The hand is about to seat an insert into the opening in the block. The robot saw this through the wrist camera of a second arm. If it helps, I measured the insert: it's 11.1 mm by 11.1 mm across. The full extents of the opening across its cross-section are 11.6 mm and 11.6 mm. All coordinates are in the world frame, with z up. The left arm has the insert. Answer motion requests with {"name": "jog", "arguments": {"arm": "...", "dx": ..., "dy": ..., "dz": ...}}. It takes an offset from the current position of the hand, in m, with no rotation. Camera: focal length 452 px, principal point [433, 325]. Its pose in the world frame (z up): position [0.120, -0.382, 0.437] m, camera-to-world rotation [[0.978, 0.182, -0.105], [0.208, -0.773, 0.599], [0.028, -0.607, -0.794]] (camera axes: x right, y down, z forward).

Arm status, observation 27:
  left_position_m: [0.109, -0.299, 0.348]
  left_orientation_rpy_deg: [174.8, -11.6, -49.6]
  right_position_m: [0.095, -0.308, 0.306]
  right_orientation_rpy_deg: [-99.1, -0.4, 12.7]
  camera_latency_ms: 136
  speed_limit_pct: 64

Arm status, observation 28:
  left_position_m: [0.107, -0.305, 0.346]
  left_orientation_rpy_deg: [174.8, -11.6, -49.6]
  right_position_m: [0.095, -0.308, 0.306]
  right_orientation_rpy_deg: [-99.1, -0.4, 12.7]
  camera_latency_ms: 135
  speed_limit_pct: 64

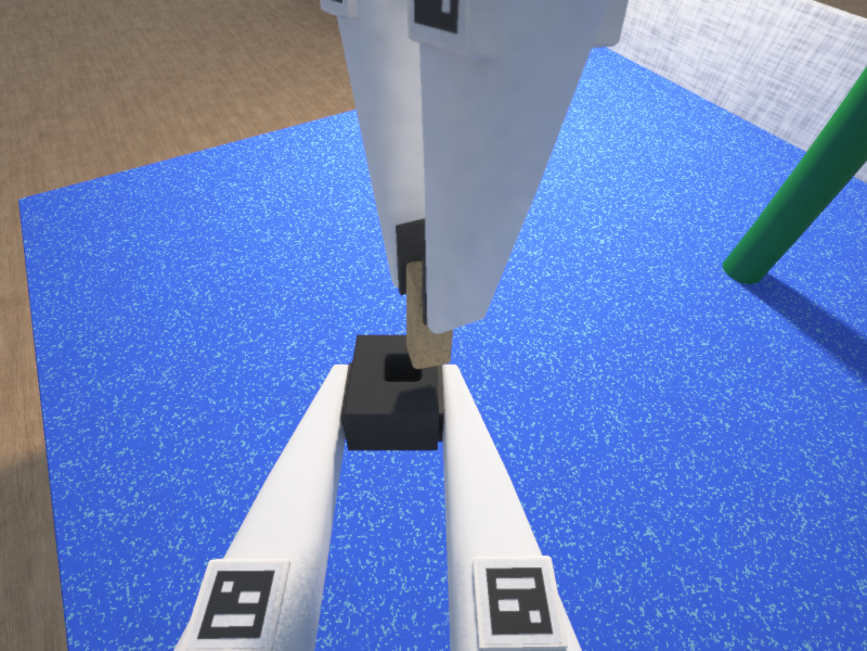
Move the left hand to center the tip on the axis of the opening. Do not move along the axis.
{"name": "jog", "arguments": {"arm": "left", "dx": -0.008, "dy": 0.001, "dz": -0.001}}
